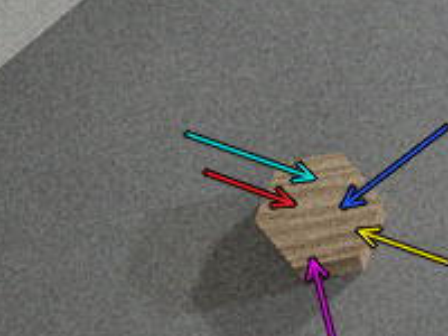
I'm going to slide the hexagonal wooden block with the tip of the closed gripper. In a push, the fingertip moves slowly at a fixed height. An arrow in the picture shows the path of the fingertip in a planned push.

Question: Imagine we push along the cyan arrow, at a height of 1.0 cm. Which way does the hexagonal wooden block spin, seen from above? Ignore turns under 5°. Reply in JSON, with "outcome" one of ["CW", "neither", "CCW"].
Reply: {"outcome": "CW"}
